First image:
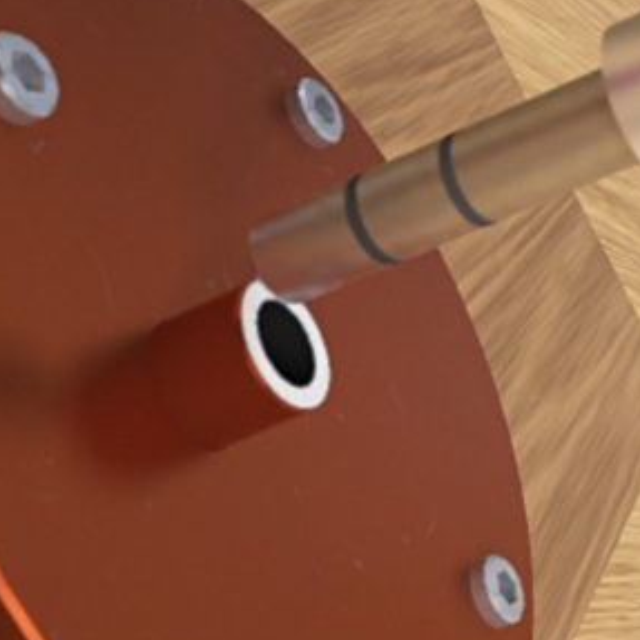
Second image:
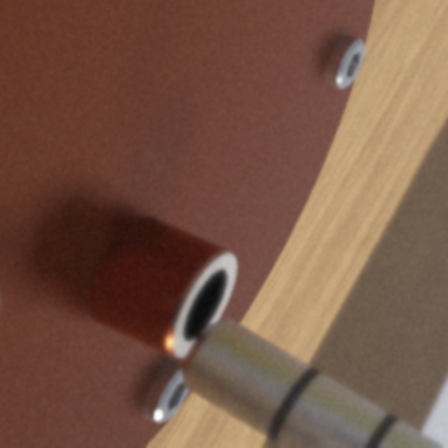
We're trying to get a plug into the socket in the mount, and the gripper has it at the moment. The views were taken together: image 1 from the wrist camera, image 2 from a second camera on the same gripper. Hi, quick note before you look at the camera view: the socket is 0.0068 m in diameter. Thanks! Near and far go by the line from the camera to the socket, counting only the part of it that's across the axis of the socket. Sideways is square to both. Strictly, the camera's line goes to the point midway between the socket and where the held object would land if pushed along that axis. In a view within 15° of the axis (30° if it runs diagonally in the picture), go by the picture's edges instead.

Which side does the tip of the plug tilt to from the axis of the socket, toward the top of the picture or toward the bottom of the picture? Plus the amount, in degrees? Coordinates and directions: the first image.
Up, 2°
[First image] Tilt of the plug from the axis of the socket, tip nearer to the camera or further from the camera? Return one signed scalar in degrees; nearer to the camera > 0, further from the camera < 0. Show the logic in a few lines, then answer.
If it were straight, the plug would be seen about 61° from end-on
It's seen about 54° from end-on
Its rear end leans 61 - 54 = 7° nearer to the camera, so its tip points further from the camera
So: -7
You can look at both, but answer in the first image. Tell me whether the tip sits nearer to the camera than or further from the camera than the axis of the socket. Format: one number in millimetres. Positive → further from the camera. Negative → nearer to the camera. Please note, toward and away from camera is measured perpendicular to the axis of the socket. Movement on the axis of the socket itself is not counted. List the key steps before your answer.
The first image: tip at (271, 264), socket at (286, 343)
The second image: tip at (199, 347), socket at (205, 304)
Let g be the gap along the axis, d the offset away from the first image's camera, and s the offset downward in the first image
s ≈ -5.4 mm
In the first image it looks 1.3 mm out along the axis: 0.87 g + 0.49 d + 0.01 s = 1.3
In the second image it looks 3.2 mm across the axis (down is positive): -0.99 d - 0.14 s = 3.2
Solving: g = 2.9 mm, d = -2.5 mm
So: -2.5
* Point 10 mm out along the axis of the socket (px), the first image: (405, 290)
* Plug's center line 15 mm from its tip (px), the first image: (449, 188)
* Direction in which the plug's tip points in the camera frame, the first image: [-0.87, 0.32, 0.39]
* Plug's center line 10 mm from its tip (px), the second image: (301, 408)
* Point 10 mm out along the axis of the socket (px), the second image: (306, 349)
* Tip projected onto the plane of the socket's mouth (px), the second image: (167, 333)
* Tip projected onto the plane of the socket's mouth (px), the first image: (235, 281)
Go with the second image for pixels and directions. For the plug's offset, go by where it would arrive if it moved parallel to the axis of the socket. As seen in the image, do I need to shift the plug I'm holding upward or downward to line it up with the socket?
upward
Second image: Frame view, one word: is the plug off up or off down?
down
